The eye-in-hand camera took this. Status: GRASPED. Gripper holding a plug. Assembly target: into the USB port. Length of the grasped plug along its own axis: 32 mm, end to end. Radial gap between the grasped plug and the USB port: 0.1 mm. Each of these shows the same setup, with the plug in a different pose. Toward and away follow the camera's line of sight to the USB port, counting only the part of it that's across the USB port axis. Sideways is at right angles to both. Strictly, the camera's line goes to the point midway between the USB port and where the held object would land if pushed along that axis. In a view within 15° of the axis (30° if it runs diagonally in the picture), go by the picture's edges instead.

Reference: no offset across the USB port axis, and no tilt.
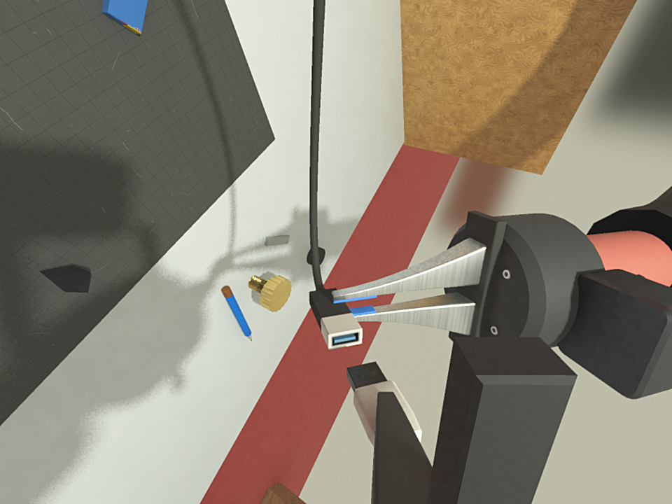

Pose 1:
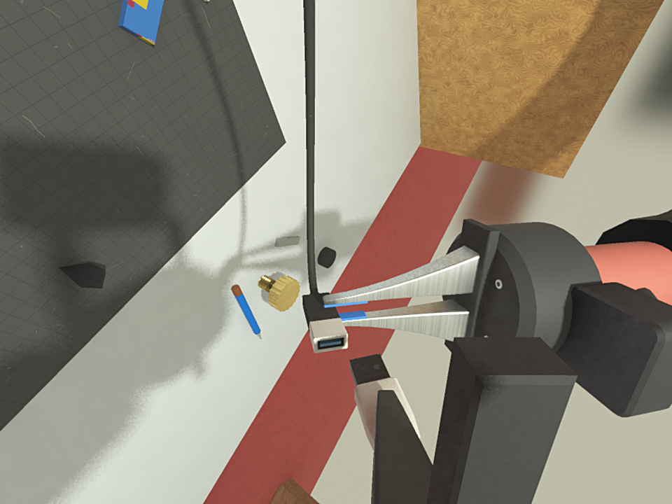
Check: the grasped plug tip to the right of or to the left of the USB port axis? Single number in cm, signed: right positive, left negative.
1.02
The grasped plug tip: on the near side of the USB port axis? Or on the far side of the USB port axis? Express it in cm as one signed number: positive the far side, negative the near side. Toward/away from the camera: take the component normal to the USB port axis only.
-0.51
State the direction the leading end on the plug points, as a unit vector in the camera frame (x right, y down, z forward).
[-0.23, -0.50, 0.84]

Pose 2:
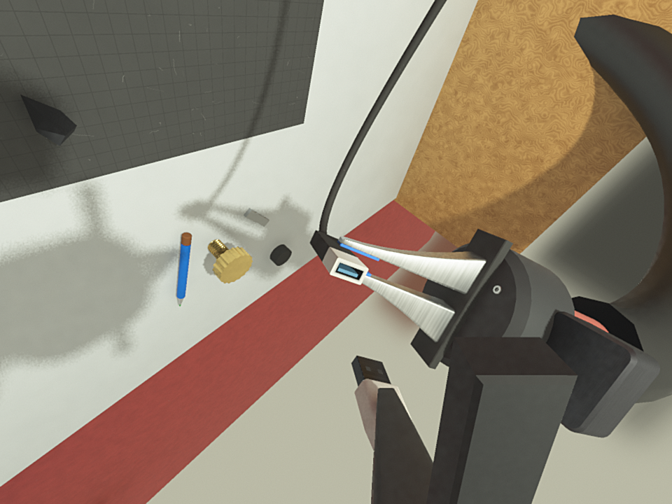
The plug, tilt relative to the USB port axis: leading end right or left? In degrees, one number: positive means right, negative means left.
9
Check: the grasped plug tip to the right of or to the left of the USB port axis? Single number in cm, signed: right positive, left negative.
-1.44
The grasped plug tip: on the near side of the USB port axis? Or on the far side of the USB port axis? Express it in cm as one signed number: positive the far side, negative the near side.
2.31
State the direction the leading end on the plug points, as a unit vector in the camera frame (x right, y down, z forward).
[-0.19, -0.47, 0.86]

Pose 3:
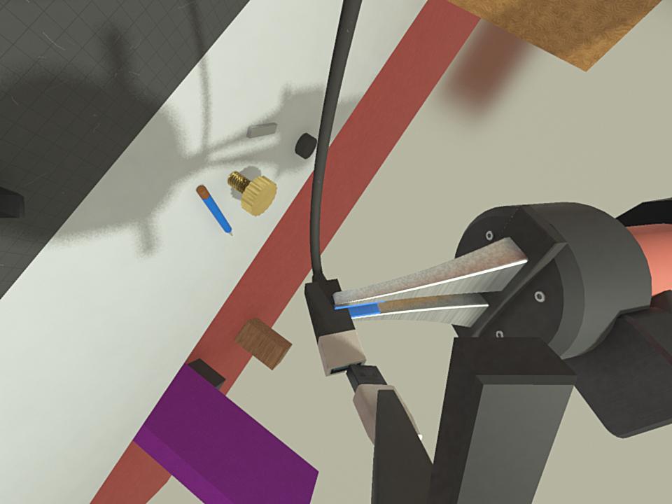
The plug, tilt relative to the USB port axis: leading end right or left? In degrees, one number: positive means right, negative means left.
-6
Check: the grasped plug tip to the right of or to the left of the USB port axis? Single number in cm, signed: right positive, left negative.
0.54
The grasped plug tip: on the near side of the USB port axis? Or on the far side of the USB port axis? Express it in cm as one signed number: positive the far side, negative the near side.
0.15
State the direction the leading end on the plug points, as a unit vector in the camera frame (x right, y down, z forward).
[-0.29, -0.35, 0.89]

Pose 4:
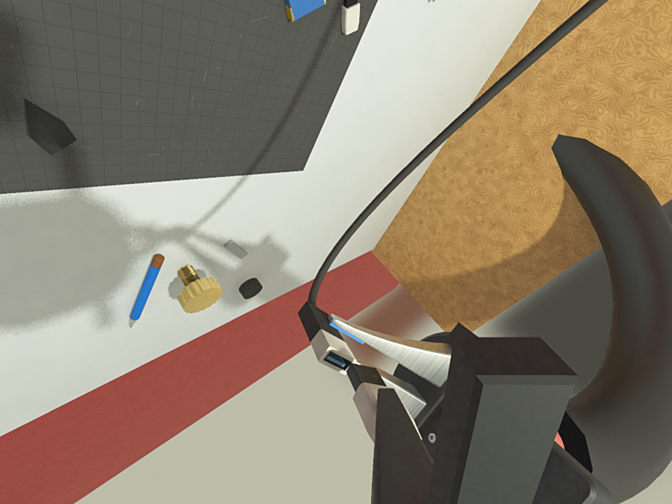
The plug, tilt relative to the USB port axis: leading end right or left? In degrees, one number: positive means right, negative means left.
3
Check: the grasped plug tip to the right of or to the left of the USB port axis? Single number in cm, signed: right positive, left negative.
0.63
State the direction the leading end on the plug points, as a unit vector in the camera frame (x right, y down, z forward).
[-0.29, -0.35, 0.89]

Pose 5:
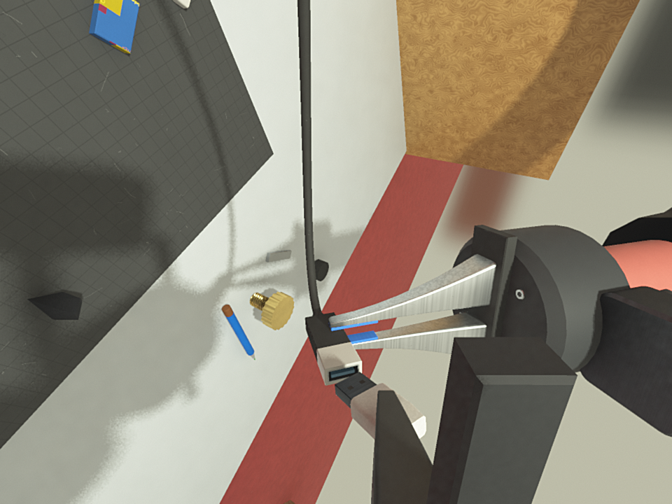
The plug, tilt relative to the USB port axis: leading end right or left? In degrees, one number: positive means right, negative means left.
-19
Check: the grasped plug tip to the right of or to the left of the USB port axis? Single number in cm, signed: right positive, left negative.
0.00
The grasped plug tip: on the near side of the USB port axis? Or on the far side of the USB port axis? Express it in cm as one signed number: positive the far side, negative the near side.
0.00
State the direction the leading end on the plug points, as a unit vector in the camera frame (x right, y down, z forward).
[-0.54, -0.14, 0.83]
